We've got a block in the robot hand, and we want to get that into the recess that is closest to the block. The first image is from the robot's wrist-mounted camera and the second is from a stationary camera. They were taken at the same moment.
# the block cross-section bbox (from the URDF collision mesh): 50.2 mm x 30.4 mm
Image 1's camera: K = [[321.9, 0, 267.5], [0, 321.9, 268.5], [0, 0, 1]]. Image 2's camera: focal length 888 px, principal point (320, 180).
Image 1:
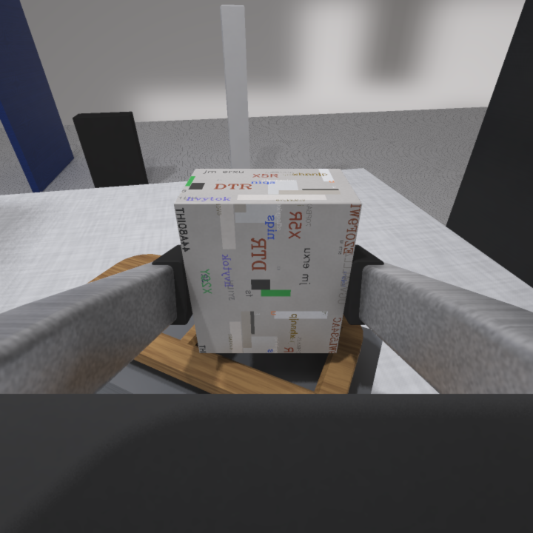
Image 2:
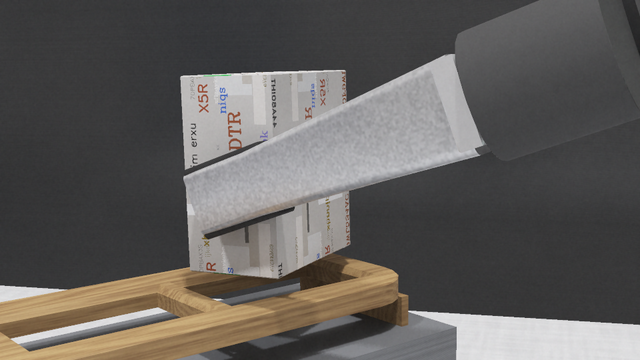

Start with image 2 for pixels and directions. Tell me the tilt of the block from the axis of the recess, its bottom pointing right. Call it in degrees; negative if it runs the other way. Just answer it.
1

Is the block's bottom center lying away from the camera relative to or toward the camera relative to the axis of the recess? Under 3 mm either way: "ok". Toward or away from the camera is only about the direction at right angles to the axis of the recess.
ok

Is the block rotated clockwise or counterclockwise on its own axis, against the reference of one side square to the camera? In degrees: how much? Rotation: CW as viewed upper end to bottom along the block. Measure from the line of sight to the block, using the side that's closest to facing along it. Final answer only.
clockwise, 30°

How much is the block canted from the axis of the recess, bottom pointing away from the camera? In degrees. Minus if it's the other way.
-1

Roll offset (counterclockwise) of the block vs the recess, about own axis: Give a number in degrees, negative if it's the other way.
25
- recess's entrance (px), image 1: (267, 335)
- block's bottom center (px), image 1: (267, 324)
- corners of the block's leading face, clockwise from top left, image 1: (211, 300), (324, 300), (336, 353), (199, 353)
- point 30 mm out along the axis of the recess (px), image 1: (267, 278)
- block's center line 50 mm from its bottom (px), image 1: (267, 209)
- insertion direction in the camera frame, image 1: [0.00, 0.82, 0.58]
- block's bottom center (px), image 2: (274, 257)
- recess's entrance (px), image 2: (273, 278)
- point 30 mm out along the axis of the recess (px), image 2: (271, 185)
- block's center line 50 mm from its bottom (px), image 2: (268, 100)
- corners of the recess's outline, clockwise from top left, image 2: (178, 282), (306, 257), (366, 273), (233, 303)
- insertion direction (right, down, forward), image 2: [0.01, 0.99, 0.14]
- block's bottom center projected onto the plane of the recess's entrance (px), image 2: (275, 278)
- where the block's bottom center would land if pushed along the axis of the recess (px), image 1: (268, 336)

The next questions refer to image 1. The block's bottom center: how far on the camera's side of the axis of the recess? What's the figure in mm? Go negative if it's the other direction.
0.4
